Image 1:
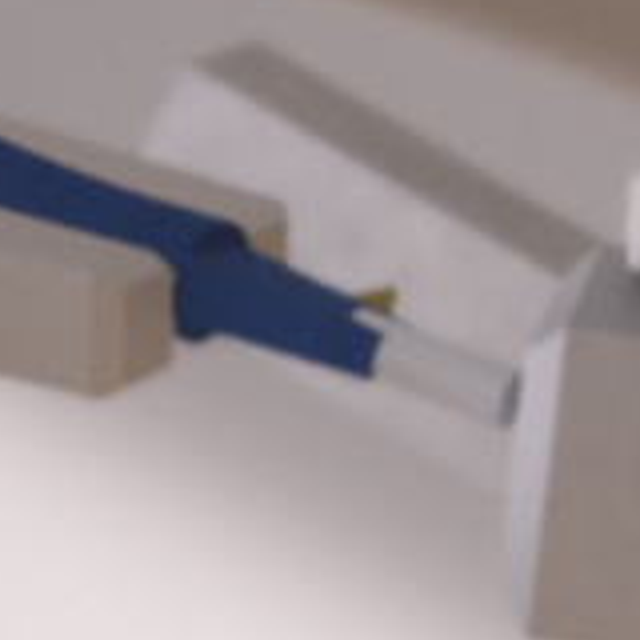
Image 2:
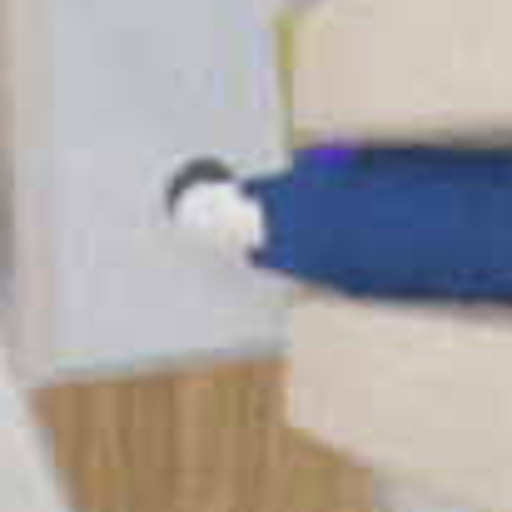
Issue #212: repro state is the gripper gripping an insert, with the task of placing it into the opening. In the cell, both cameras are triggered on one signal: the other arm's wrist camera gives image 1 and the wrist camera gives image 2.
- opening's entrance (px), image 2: (202, 194)
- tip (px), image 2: (205, 217)
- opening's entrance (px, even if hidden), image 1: (533, 397)
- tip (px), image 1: (513, 401)

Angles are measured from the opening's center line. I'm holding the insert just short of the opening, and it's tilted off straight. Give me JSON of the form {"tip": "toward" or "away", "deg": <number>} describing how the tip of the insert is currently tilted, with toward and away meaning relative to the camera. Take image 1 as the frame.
{"tip": "toward", "deg": 17}

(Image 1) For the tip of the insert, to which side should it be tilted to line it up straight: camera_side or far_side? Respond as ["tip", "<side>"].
["tip", "far_side"]
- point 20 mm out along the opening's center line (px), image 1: (248, 356)
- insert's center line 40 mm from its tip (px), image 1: (45, 217)
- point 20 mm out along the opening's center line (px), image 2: (297, 308)

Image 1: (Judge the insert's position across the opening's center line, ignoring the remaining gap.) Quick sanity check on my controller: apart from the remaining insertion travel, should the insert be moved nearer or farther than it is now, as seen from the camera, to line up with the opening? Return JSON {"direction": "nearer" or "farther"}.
{"direction": "farther"}

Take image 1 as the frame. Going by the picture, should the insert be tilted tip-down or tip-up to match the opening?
tip-up
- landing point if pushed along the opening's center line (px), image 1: (531, 403)
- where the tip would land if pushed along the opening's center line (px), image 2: (199, 210)
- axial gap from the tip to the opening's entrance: 1.3 mm
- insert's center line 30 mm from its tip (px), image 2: (421, 224)
